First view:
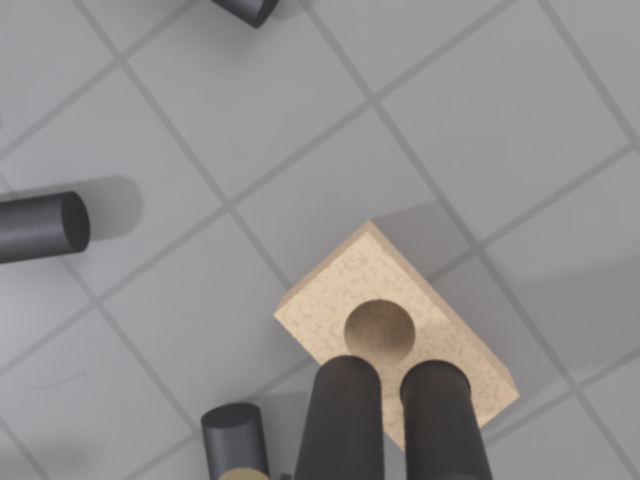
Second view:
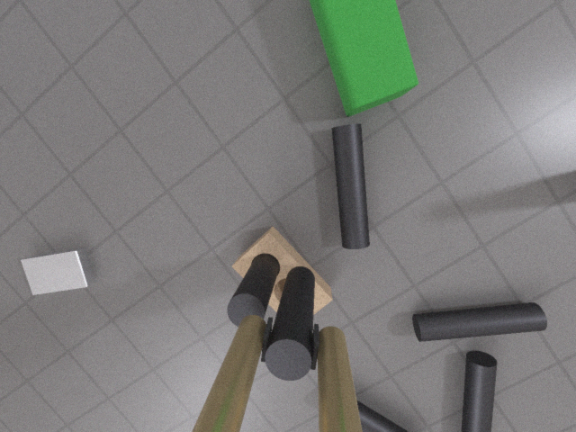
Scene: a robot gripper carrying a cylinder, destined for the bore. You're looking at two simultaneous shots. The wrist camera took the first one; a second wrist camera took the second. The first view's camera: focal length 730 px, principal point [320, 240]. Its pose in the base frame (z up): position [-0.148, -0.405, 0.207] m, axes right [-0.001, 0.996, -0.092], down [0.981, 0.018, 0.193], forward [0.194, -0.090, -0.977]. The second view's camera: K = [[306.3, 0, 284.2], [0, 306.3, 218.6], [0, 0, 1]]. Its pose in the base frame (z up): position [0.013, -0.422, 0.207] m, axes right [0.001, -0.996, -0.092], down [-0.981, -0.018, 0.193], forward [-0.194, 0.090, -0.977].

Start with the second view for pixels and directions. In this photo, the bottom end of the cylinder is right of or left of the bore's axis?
Right

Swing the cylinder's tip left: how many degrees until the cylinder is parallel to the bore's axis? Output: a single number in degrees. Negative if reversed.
1

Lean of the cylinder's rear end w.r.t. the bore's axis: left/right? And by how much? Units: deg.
Left, 1°

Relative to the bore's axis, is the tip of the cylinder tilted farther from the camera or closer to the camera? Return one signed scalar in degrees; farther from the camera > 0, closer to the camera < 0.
-1

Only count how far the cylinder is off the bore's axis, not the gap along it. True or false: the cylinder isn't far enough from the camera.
True

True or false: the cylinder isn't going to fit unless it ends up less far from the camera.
False
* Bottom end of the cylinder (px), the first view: [347, 387]
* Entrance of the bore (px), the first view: [379, 333]
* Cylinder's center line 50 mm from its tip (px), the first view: [339, 473]
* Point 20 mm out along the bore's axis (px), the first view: [378, 357]
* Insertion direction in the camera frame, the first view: [0.09, -0.19, 0.98]
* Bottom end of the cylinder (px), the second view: [300, 279]
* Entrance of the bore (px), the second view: [288, 291]
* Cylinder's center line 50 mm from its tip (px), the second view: [294, 318]
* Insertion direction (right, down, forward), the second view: [0.09, -0.19, 0.98]
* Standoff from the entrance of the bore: 9.1 mm
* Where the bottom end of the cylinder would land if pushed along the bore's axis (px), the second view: [301, 274]
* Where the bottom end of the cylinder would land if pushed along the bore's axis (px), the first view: [349, 375]

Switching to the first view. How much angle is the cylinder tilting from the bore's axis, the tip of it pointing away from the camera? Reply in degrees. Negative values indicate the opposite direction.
1

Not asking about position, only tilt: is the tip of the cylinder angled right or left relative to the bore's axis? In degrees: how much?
Left, 1°
